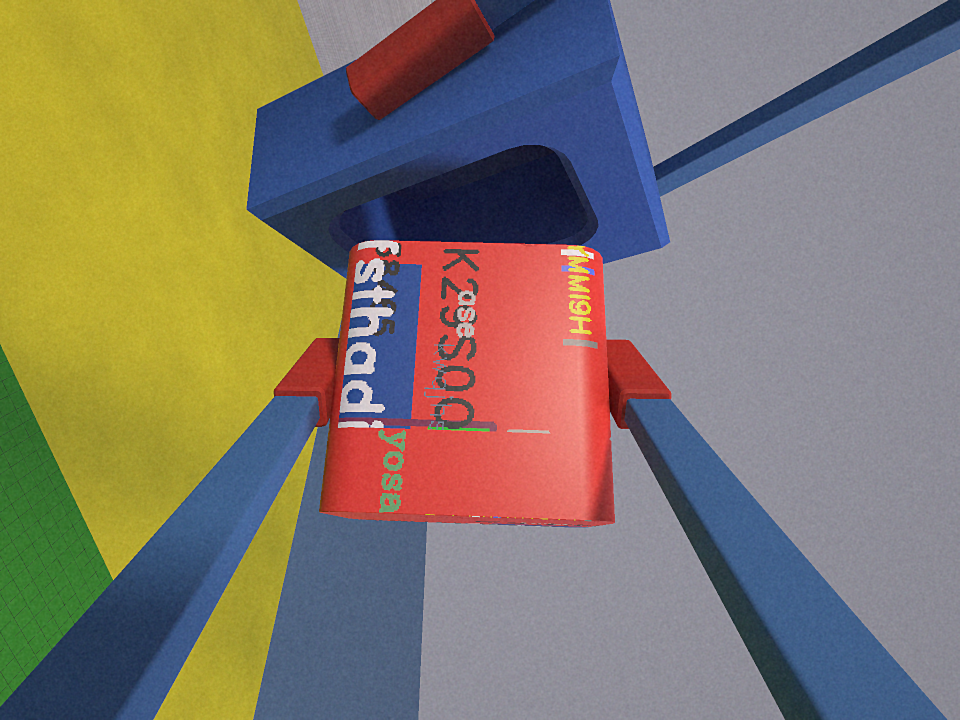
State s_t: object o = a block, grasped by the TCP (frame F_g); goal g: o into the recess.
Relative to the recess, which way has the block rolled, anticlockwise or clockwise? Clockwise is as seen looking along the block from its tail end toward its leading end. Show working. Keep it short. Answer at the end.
Across its leading end, its midline runs from x=360, y=279 to x=591, y=285
Matched to the recess, that would run from x=379, y=300 to x=590, y=262
So it's rolled about 25° clockwise
Final answer: clockwise
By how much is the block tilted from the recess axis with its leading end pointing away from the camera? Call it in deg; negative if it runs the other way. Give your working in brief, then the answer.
Leading end at x=475, y=282
30 mm back along its center line: x=470, y=428
If it were straight, that would be at x=485, y=426
The difference has a component of 2.0 px further from the camera
At about 1.34 px/mm, that's 2.0 / 1.34 = 1.5 mm
Its tail end leans asin(1.5 / 30) = 3° that way, so its leading end points nearer to the camera
Final answer: -3
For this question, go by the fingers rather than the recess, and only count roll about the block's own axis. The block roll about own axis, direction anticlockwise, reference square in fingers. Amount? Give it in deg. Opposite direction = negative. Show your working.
Across its leading end, its midline runs from x=360, y=279 to x=591, y=285
Square in the fingers, that would run from x=360, y=279 to x=591, y=286
So it's rolled about 1° anticlockwise
Final answer: 1
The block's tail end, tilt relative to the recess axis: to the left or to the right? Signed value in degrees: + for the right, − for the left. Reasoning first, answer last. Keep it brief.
Leading end at x=475, y=282
30 mm back along its center line: x=470, y=428
If it were straight, that would be at x=485, y=426
The difference has a component of 15.7 px to the left
At about 5.41 px/mm, that's 15.7 / 5.41 = 2.9 mm
Its tail end leans asin(2.9 / 30) = 6° that way, so its leading end points to the right
Final answer: -6
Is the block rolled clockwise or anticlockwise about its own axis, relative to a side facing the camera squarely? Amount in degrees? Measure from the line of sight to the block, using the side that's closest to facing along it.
anticlockwise, 1 degree
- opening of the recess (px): x=465, y=231
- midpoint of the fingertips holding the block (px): x=472, y=354
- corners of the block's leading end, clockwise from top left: x=342, y=239, x=609, y=245, x=577, y=316, x=374, y=311
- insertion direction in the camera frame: [-0.06, -0.92, 0.38]
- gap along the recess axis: 13.0 mm
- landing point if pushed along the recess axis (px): x=471, y=229
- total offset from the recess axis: 1.5 mm
